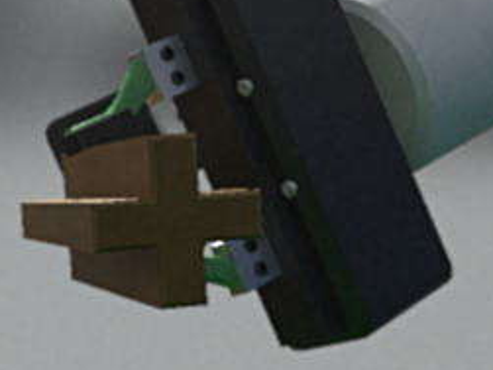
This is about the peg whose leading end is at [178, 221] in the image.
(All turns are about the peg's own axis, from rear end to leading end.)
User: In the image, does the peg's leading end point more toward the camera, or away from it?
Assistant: toward
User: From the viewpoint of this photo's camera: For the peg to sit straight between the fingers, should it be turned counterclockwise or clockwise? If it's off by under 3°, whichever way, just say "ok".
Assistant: counterclockwise
